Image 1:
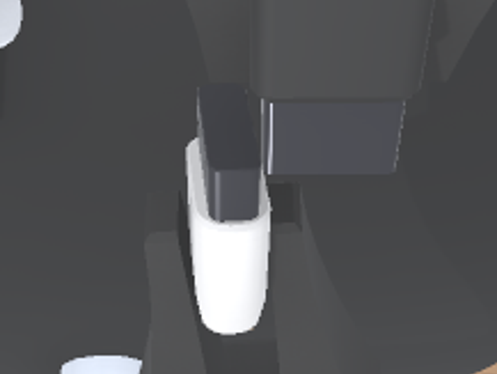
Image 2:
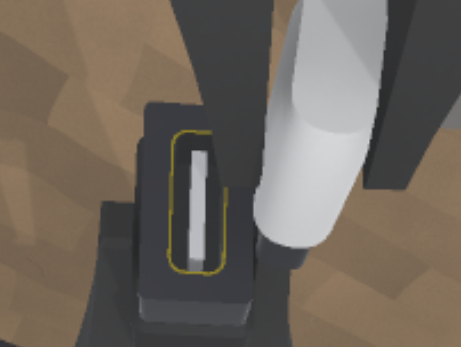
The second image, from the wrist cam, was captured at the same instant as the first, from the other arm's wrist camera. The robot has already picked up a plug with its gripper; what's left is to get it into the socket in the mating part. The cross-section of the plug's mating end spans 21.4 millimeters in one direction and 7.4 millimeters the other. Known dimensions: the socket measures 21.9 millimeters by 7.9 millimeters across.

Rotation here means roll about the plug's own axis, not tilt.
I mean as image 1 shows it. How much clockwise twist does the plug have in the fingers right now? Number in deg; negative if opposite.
-7

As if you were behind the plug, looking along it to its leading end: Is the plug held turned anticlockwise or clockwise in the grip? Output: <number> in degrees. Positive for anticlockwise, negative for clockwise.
-7

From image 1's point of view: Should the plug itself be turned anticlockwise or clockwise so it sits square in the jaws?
clockwise

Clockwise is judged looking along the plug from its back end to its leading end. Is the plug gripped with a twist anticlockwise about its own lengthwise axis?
no

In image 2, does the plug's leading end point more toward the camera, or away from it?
away

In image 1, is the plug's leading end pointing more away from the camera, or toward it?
toward
